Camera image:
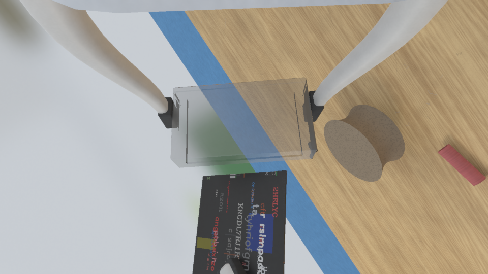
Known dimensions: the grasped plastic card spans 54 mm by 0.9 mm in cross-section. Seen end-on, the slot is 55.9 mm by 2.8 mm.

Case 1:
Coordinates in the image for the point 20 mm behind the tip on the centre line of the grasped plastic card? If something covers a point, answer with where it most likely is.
(237, 213)
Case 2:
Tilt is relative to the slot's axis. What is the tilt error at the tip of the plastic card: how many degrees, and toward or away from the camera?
5° toward the camera
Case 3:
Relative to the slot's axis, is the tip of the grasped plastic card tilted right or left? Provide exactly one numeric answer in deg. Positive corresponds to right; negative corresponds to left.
7
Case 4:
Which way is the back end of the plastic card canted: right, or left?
It's canted left.
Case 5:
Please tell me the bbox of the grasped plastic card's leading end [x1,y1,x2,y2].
[204, 170, 284, 176]
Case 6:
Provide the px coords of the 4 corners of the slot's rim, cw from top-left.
(185, 162), (302, 154), (302, 156), (187, 164)
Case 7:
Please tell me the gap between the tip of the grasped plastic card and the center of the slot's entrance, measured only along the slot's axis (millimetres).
4.1
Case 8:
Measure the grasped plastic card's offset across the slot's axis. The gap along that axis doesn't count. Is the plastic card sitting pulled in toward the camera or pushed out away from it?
Pushed out away from the camera, 11.0 mm.
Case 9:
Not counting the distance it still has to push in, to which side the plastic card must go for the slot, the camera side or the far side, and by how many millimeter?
To the camera side, 11.0 mm.
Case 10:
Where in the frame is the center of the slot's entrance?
(244, 159)
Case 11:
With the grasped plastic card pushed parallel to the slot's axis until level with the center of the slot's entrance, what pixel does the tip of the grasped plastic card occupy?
(239, 165)
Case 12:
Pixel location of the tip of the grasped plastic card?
(240, 173)
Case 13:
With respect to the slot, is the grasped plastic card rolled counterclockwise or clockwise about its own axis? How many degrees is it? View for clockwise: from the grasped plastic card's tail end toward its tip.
35 deg counterclockwise
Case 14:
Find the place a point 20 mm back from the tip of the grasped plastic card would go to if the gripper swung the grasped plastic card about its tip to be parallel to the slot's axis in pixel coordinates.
(242, 213)
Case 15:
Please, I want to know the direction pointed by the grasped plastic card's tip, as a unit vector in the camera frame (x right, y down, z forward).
[0.07, -0.96, 0.28]
